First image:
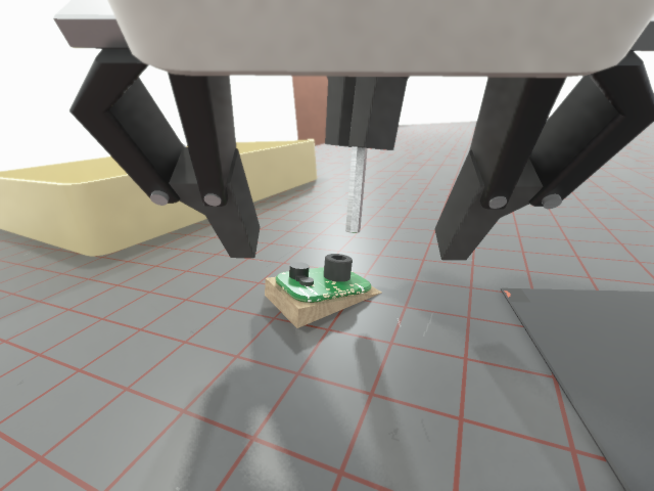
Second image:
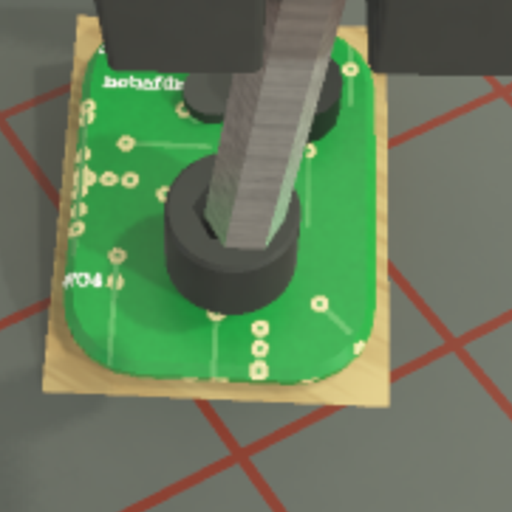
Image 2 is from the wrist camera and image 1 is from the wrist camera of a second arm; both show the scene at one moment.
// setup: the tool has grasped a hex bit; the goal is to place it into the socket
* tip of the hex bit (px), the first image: [352, 232]
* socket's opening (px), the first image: [338, 257]
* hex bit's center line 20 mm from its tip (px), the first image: [356, 183]
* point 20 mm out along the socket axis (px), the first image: [344, 209]
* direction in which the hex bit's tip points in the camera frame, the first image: [-0.07, 0.98, 0.19]
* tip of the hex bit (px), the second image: [243, 219]
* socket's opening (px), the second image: [232, 208]
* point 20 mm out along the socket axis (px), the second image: [236, 81]
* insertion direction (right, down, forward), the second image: [0.00, 0.57, 0.82]
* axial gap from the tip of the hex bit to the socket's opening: 10 mm
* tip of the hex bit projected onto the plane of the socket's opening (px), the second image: [241, 278]
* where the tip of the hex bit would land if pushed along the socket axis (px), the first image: [349, 255]

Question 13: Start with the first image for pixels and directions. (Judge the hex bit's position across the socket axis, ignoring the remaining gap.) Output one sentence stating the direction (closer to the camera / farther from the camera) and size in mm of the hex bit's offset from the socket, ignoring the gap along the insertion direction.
The hex bit is 5 mm farther from the camera.

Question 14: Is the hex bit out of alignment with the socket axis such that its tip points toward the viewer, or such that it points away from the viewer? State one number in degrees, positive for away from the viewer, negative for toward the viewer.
-5

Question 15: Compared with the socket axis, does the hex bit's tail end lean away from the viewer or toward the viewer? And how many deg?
5 degrees away

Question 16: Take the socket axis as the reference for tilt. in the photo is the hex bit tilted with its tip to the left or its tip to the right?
right

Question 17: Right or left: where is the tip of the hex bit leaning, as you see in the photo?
right

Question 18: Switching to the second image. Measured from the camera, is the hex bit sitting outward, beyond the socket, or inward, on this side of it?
Inward

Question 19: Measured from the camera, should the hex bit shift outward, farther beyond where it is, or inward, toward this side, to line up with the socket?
Outward
